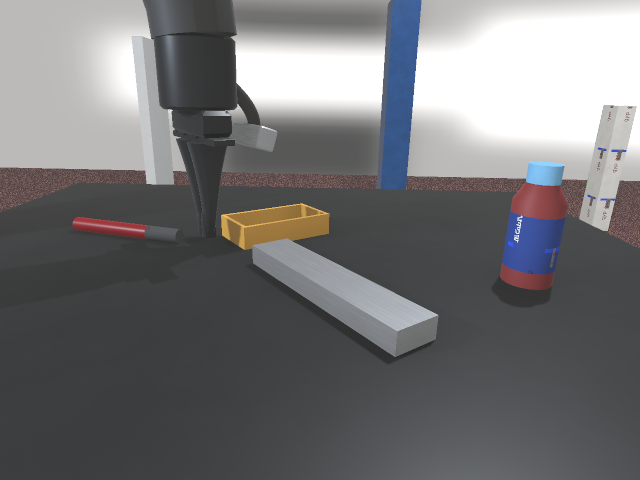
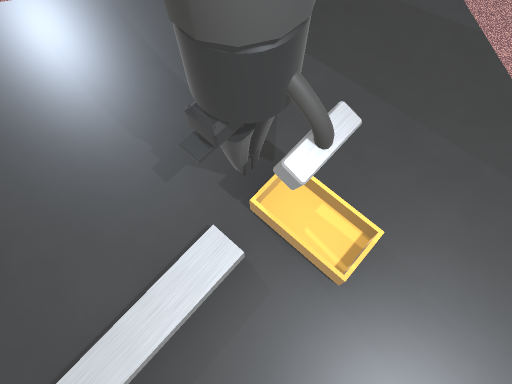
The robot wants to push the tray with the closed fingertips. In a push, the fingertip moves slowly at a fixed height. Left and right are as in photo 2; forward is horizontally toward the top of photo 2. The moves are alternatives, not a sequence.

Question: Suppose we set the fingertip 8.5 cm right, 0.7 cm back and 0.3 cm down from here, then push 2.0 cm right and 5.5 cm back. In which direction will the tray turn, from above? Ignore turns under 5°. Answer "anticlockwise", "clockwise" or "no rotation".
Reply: clockwise

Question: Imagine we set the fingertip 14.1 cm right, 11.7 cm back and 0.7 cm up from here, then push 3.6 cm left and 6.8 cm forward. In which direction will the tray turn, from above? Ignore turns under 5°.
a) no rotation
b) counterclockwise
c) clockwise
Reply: b

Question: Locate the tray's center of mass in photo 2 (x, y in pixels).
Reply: (313, 221)

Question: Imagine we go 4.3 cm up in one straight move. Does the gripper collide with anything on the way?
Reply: No.

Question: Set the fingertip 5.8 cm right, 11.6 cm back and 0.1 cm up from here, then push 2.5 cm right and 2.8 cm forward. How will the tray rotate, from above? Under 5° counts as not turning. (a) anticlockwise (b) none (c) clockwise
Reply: a

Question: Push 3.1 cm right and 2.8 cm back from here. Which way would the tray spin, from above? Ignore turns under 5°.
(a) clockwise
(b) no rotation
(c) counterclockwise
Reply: b
